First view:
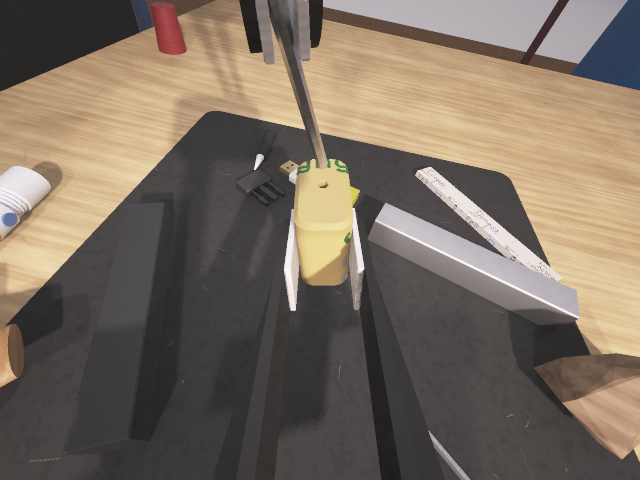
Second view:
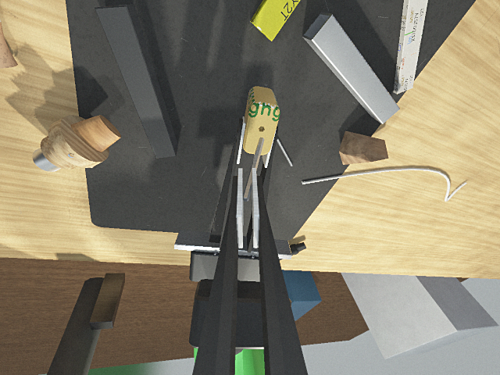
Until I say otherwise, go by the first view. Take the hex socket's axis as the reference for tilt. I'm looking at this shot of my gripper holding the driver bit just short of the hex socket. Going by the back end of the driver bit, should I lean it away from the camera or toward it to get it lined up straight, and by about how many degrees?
Away from the camera, 13°
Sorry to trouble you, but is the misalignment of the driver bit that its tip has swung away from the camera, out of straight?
Yes
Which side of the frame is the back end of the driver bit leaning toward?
Left
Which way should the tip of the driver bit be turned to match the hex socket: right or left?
Left
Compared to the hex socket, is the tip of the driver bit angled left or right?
Right.
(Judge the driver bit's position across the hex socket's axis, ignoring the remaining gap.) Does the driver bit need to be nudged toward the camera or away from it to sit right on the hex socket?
Away from it
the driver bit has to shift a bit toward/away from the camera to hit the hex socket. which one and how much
away, 2.1 mm
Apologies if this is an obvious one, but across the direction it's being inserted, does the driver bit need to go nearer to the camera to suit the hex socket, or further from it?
further
